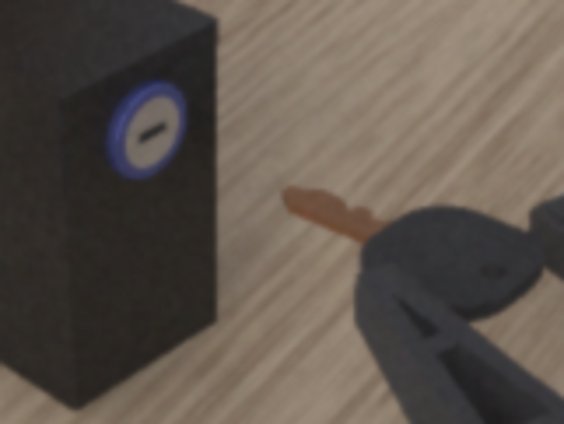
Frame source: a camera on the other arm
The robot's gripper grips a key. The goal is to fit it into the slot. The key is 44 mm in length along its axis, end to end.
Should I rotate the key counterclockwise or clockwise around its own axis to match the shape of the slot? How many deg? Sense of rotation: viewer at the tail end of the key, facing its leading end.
Can't tell exactly from this view: probably between 14° clockwise and 20° counterclockwise. I'd look again from closer, or from another side.

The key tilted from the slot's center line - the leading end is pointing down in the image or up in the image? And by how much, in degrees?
Down, 3°

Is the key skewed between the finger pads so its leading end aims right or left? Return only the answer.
Left

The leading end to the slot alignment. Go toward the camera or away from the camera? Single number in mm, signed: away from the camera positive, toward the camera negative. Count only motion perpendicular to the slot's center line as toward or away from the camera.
-0.1
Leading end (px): [286, 192]
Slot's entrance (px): [152, 132]
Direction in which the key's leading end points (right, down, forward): [-0.72, -0.33, 0.61]
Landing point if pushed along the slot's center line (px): [155, 127]
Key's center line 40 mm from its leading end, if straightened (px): [492, 293]
